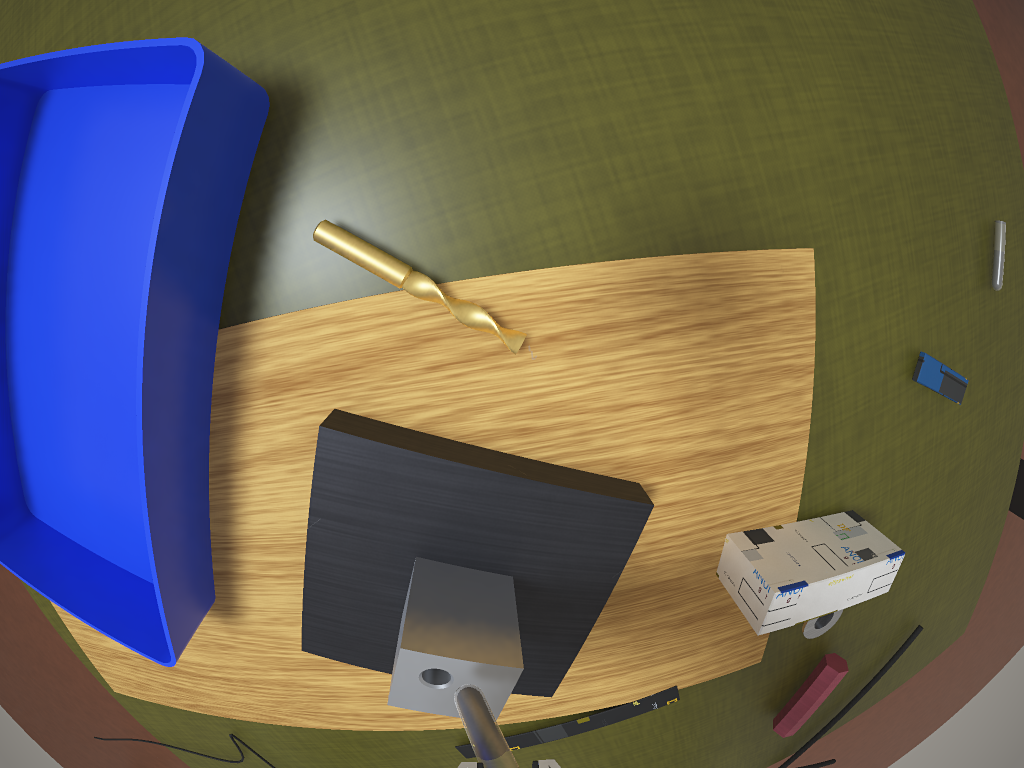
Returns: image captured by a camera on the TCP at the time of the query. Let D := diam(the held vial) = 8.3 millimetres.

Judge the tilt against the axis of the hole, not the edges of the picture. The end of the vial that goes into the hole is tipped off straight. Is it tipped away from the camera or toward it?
away
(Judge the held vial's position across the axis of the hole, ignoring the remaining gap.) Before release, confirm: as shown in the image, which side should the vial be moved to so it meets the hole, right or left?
Left
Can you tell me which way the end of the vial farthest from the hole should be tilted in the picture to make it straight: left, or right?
Left
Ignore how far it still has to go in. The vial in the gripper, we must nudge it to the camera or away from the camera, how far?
Away from the camera, 7 mm.
